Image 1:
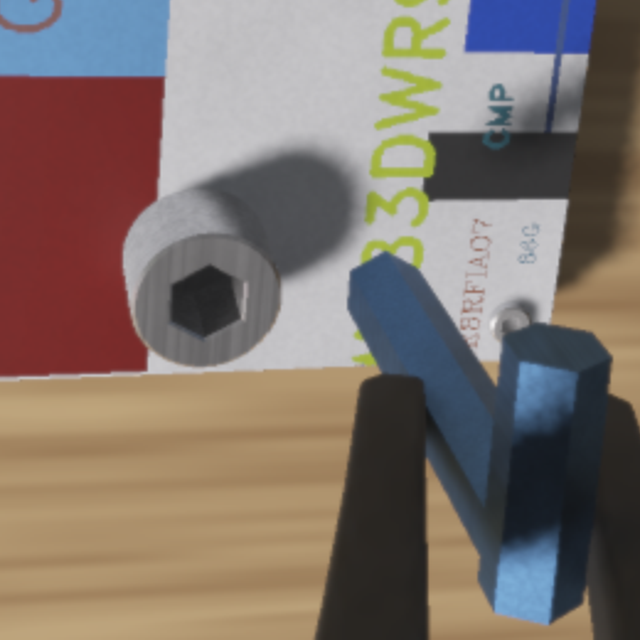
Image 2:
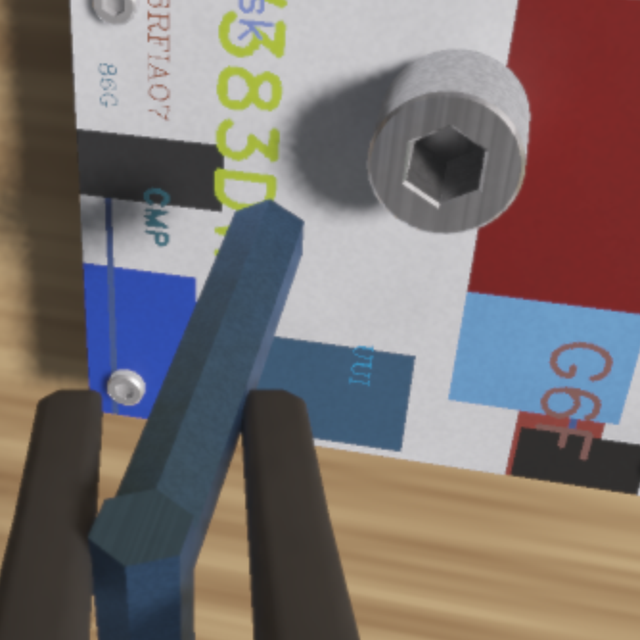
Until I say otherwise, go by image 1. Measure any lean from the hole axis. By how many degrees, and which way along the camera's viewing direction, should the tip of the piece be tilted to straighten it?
4° toward the camera

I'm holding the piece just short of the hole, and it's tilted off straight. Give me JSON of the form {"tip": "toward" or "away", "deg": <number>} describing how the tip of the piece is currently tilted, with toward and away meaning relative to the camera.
{"tip": "away", "deg": 4}

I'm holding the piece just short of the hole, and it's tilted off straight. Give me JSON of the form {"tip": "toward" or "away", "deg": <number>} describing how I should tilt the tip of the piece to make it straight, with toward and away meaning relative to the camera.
{"tip": "toward", "deg": 4}

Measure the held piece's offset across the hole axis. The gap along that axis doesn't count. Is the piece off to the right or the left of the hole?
It's off to the right.

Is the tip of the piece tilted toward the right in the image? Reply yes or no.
no

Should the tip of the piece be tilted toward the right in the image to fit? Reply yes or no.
yes

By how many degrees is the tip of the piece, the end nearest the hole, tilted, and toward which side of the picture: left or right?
3° to the left
